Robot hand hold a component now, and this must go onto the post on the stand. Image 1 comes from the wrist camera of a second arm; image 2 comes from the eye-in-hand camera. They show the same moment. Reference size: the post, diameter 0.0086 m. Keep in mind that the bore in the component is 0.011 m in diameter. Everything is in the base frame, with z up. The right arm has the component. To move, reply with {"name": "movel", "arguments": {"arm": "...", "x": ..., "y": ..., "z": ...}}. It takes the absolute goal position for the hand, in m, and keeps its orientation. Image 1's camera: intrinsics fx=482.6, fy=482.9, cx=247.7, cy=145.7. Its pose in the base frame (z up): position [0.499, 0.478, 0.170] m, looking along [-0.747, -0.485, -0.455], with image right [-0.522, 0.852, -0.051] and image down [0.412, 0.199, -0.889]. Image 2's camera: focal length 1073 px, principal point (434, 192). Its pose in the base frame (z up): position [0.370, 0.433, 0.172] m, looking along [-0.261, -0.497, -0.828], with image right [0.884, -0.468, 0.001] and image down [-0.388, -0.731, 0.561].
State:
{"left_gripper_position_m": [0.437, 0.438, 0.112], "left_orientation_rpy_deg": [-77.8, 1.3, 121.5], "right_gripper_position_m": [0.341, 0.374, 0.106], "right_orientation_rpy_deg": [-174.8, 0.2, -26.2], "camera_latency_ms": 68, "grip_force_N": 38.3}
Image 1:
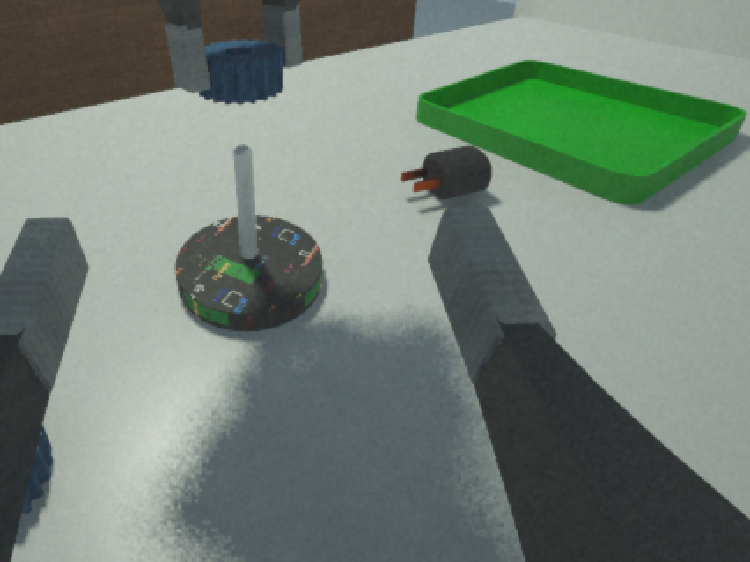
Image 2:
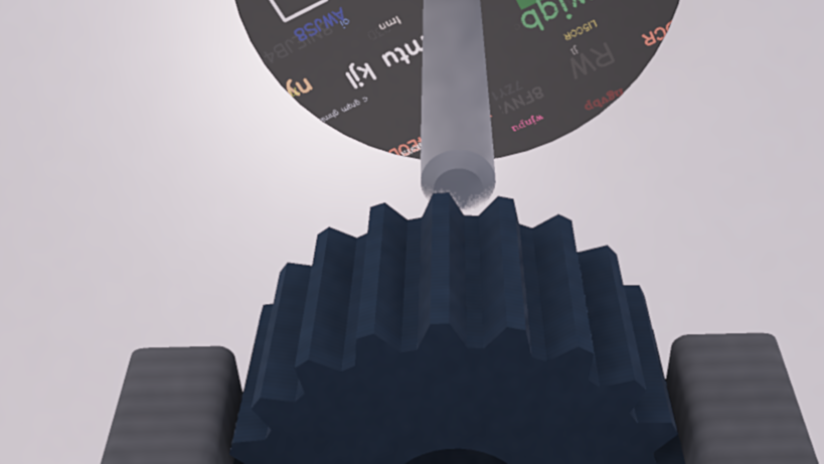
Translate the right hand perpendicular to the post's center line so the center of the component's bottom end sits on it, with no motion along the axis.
{"name": "movel", "arguments": {"arm": "right", "x": 0.342, "y": 0.373, "z": 0.106}}
